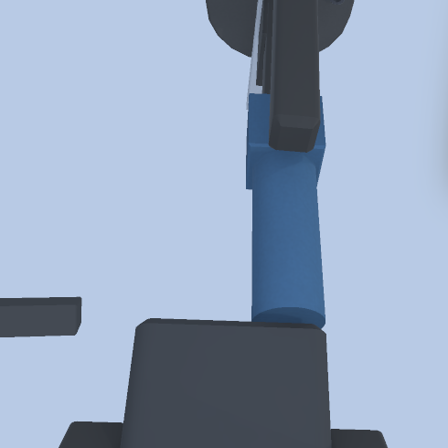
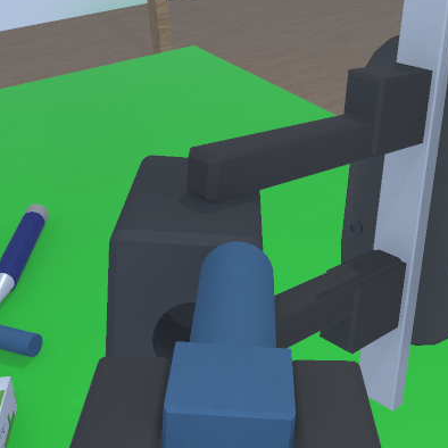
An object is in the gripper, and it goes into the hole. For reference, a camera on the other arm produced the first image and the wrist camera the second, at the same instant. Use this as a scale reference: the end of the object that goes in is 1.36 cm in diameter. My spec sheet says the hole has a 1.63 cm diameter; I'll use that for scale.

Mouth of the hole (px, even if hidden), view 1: (208, 340)
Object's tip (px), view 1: (288, 322)
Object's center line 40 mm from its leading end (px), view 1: (283, 153)
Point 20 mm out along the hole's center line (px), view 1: (213, 249)
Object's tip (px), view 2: (237, 275)
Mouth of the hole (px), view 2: (195, 340)
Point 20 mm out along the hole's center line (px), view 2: (187, 405)
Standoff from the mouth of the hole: 1.3 mm
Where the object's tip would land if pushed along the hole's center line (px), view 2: (237, 272)
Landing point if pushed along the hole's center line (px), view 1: (288, 329)
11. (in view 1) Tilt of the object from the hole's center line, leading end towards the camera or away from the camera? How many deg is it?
Towards, 1°
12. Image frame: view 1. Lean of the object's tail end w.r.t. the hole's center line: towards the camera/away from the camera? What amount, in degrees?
Away, 1°
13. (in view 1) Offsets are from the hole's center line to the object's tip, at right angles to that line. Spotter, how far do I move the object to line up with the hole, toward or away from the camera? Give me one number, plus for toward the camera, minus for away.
-6.6 mm
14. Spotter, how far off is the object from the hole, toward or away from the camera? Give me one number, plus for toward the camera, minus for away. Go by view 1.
+6.6 mm
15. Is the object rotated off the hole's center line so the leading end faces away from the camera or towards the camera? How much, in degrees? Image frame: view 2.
Towards, 1°
